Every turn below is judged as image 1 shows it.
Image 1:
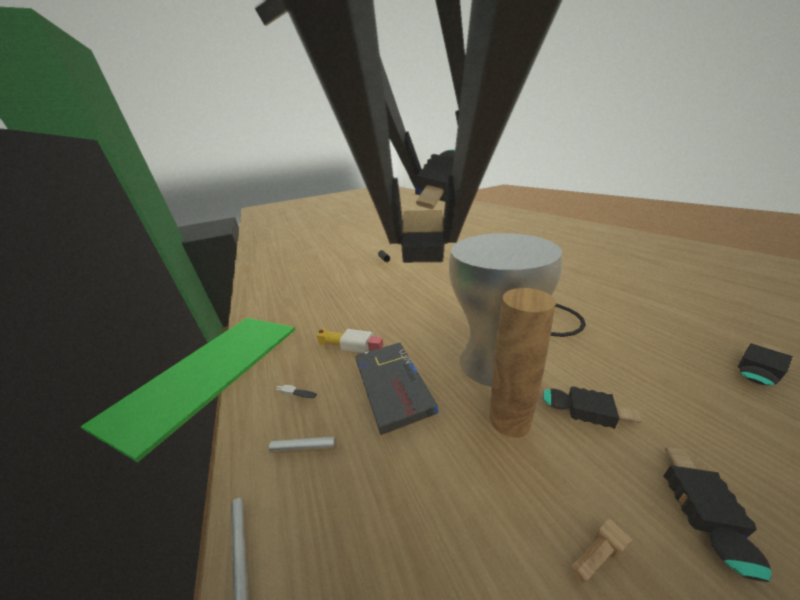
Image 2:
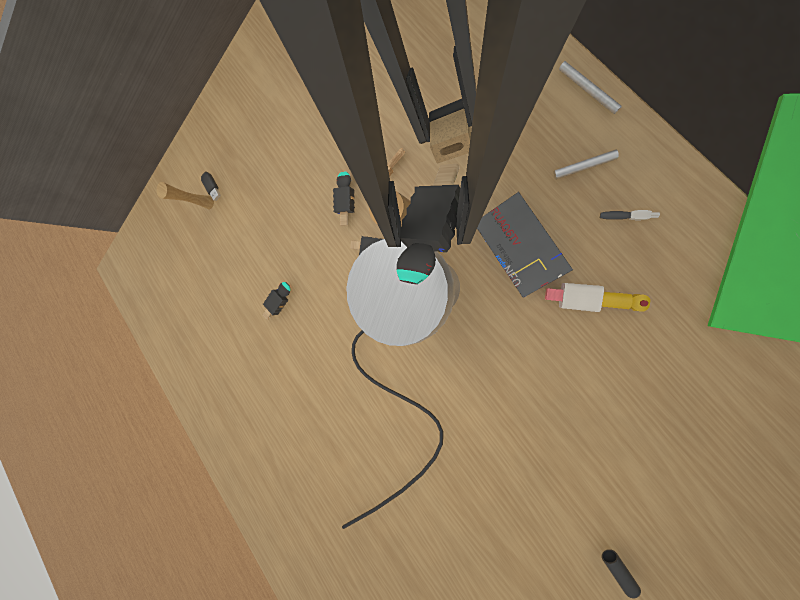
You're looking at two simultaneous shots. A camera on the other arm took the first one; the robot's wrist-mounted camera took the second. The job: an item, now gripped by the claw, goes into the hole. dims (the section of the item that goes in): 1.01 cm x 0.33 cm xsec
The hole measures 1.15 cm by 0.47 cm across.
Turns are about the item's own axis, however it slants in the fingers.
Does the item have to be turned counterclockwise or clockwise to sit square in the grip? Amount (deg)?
24.0° counterclockwise
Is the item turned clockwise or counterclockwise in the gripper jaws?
Clockwise
